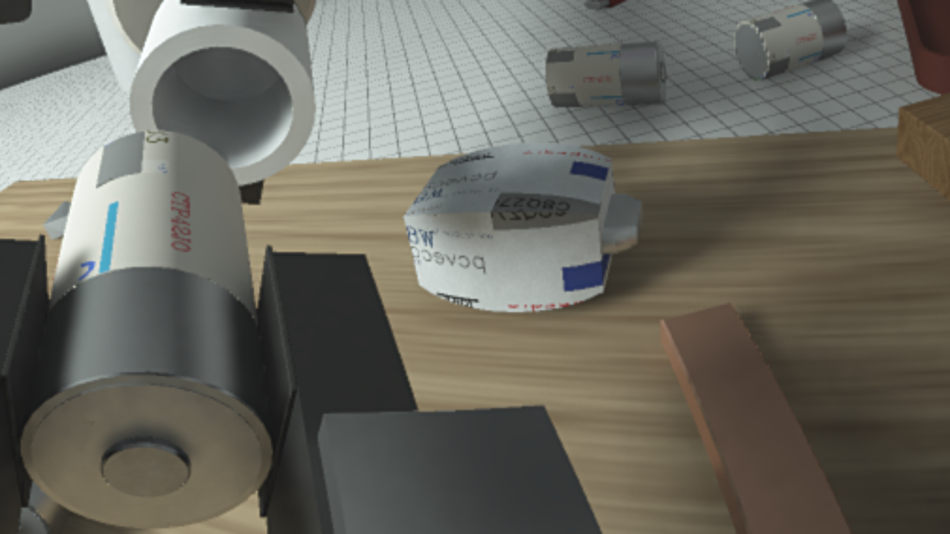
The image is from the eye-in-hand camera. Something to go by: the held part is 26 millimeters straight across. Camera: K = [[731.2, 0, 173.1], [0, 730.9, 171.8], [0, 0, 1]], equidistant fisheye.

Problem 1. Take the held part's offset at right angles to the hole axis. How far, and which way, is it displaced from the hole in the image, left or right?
8.3 mm left
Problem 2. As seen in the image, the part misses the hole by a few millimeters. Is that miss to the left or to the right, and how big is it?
To the left, 8.3 mm
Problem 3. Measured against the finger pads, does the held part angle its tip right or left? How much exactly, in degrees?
0°
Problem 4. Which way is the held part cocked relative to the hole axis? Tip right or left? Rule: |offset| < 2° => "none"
Left
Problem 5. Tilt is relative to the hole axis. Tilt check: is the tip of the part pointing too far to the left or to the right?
left
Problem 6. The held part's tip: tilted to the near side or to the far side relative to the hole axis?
Far side
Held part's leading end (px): (157, 204)
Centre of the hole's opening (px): (222, 110)
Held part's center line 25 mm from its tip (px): (152, 307)
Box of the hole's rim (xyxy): [152, 46, 292, 168]
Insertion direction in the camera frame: [0.11, -0.58, 0.81]
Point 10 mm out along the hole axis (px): (218, 138)
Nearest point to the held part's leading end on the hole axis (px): (210, 210)
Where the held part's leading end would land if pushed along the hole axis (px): (178, 105)
